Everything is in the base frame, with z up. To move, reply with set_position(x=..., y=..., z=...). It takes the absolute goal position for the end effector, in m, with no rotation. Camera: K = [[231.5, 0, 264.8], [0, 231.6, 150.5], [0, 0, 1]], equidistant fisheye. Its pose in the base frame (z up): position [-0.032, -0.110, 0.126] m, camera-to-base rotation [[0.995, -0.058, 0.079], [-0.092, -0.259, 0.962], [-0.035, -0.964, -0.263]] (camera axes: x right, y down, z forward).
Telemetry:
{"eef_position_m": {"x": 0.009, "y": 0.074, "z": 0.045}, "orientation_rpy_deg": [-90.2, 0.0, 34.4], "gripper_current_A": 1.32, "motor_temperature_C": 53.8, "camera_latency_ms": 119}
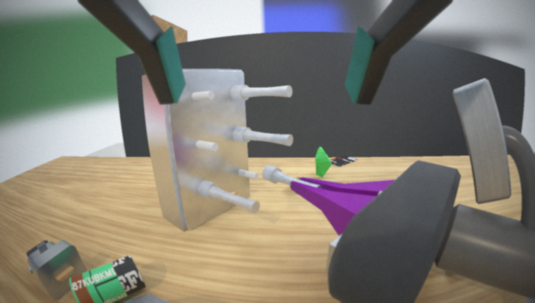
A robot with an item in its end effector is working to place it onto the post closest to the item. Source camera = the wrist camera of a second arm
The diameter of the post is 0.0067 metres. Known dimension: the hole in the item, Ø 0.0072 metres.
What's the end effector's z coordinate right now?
0.045
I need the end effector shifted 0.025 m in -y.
set_position(x=0.009, y=0.049, z=0.045)
